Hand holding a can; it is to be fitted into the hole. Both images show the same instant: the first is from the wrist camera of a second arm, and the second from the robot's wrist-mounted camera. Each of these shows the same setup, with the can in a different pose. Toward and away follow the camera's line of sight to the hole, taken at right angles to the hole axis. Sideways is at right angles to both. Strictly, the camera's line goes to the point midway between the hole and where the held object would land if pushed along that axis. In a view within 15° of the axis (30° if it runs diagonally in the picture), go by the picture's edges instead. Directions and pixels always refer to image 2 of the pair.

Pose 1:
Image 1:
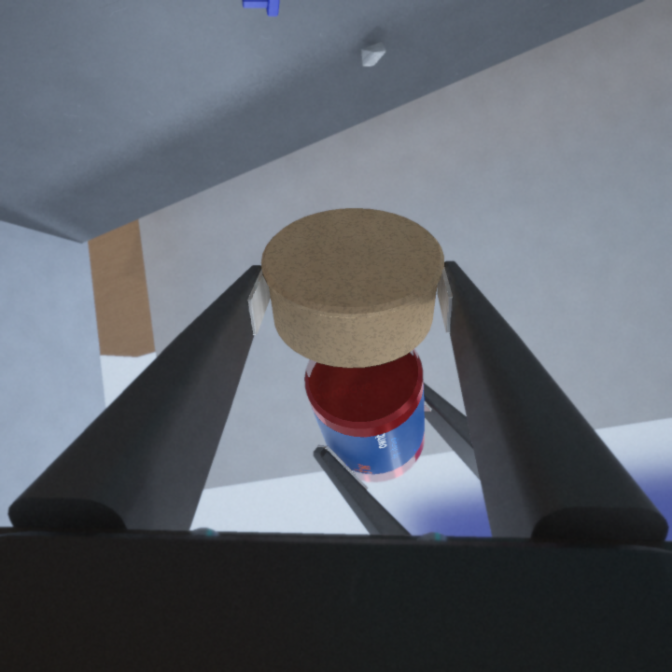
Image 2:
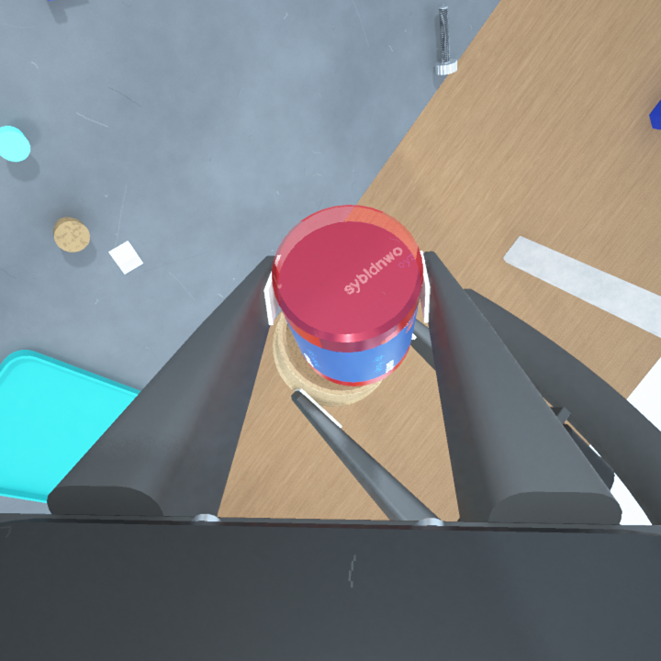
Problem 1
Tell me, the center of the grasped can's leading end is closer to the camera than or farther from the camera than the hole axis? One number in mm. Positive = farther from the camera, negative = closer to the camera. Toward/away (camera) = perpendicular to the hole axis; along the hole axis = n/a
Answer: -5.1
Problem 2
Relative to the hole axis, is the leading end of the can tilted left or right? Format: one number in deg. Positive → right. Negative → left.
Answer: 13
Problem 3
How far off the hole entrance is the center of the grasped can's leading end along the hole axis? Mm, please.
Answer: 28.1 mm

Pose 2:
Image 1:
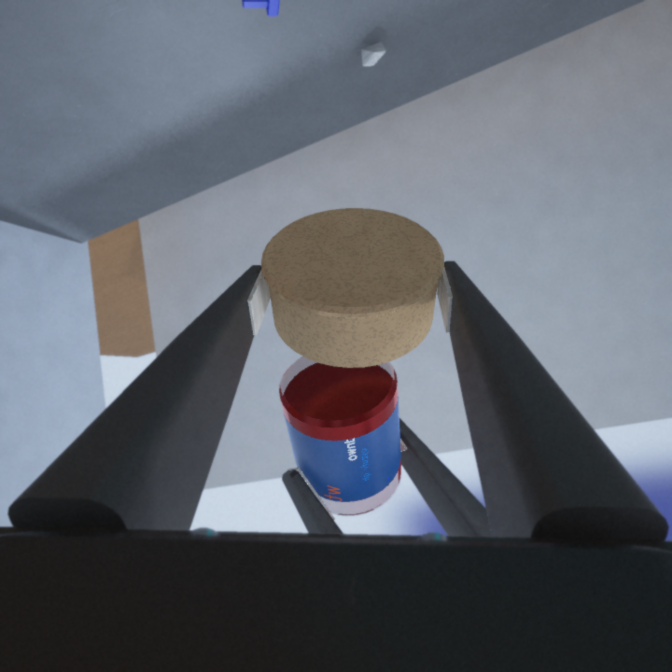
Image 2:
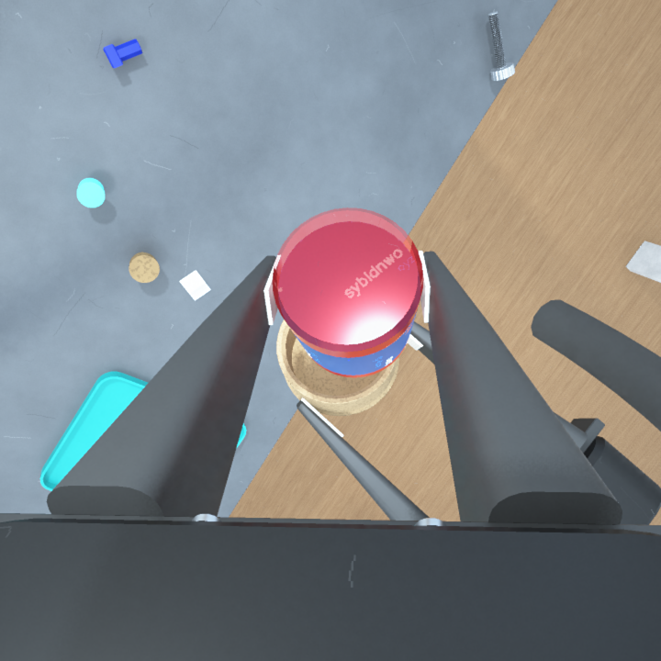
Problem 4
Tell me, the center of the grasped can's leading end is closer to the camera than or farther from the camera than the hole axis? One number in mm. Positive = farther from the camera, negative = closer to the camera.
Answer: -2.3
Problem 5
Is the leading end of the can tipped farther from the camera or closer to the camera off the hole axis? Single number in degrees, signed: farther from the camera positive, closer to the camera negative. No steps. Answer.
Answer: 6
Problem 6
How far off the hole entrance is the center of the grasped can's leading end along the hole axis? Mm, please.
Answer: 31.2 mm
